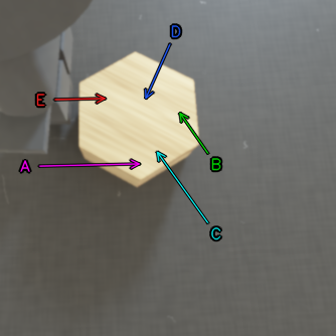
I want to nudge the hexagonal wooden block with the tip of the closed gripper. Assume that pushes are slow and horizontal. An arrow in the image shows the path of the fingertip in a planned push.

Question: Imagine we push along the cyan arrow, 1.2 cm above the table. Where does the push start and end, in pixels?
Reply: From (207, 222) to (157, 152)

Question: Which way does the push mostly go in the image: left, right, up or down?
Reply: up

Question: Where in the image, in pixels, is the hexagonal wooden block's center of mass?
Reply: (136, 121)

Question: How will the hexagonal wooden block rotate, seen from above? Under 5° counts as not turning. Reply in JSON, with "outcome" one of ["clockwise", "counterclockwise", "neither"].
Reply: {"outcome": "neither"}
